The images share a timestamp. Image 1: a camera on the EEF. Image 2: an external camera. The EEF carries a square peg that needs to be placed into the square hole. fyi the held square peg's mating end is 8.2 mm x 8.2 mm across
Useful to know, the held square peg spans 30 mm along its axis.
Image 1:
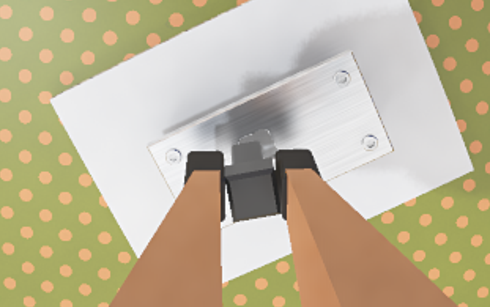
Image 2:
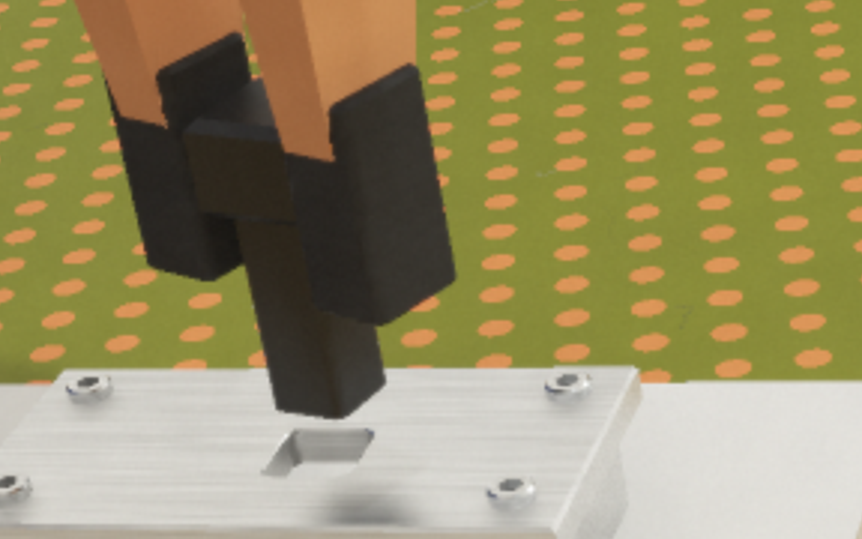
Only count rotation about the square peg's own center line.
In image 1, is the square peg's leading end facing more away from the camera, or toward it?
Away

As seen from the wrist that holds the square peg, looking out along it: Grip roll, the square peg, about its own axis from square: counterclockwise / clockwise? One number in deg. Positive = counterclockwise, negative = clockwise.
9

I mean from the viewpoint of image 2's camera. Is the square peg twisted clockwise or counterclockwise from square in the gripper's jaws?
Counterclockwise
